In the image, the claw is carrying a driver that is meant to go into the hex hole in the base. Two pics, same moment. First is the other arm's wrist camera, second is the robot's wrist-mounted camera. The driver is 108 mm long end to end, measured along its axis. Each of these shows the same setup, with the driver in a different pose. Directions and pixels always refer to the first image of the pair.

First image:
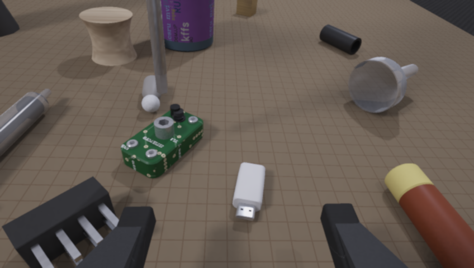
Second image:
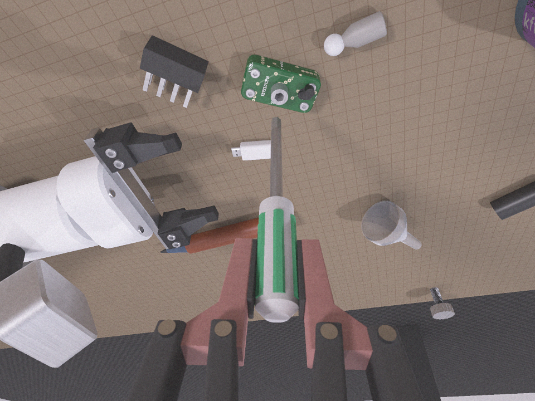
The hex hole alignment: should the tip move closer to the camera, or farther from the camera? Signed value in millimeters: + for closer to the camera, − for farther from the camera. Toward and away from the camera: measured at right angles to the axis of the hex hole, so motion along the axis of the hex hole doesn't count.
-2.8
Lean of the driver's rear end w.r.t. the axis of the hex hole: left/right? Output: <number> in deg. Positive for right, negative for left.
-0.2
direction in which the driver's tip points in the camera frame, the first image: [-0.08, 0.77, 0.64]
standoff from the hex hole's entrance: 20.1 mm

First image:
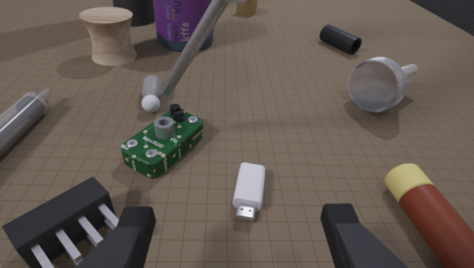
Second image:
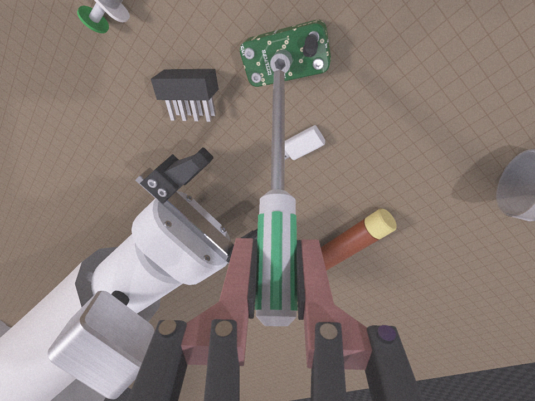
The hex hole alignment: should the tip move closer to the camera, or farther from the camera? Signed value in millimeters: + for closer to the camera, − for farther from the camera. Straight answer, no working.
2.1
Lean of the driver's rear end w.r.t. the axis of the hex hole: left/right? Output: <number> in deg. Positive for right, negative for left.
23.0
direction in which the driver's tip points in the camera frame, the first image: [-0.53, 0.48, 0.70]
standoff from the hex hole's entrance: 16.0 mm

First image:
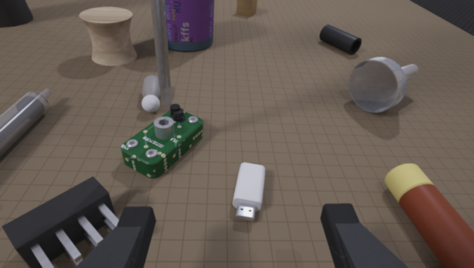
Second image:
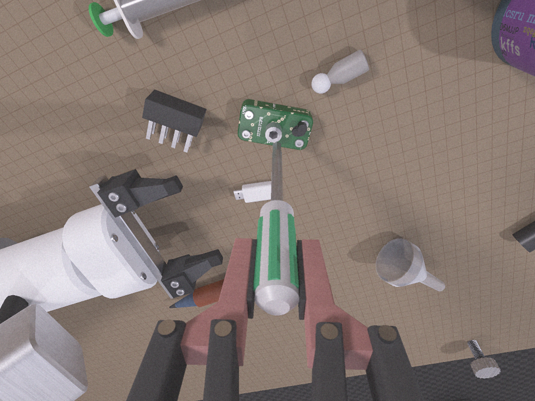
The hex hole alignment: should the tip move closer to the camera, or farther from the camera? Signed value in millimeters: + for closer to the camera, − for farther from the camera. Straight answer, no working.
1.0
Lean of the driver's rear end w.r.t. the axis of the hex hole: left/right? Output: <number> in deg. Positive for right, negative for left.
0.0
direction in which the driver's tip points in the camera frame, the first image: [-0.08, 0.77, 0.64]
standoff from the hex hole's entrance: 11.1 mm

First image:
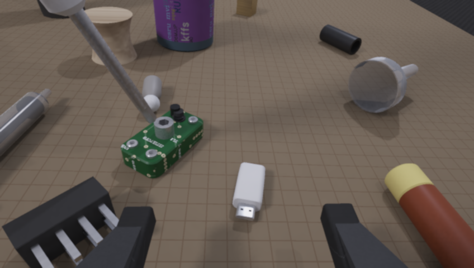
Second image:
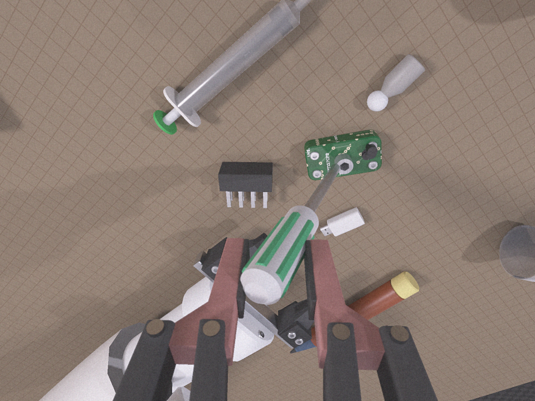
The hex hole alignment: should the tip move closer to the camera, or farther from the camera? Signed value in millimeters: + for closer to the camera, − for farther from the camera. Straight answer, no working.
-2.0
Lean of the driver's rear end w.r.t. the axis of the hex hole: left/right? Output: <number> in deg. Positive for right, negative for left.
-20.4
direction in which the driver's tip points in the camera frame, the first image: [0.23, 0.60, 0.77]
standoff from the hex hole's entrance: 3.8 mm

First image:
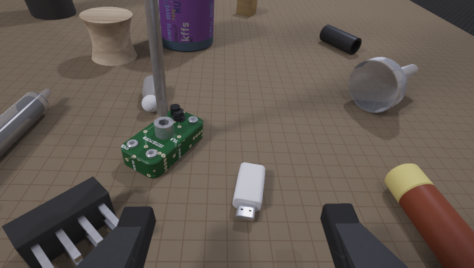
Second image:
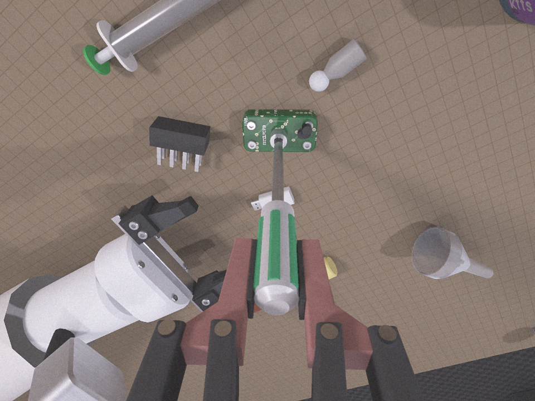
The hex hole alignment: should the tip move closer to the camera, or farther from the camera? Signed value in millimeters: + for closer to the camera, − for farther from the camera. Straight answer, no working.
0.0
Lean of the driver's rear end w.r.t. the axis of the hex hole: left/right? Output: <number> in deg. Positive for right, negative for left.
0.0
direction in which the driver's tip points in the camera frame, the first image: [-0.08, 0.77, 0.64]
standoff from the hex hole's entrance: 5.3 mm

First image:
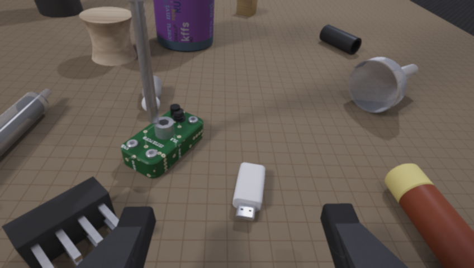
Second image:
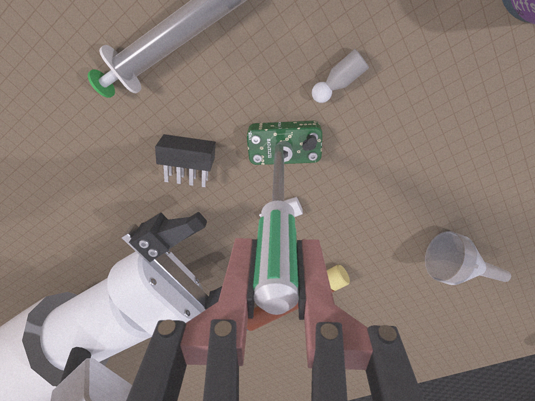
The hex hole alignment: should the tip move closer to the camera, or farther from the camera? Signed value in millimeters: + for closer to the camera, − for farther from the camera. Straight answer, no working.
1.5
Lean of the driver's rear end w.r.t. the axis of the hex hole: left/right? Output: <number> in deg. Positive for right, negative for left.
-0.7
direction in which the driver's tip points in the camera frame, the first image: [-0.07, 0.77, 0.63]
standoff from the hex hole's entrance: 0.4 mm
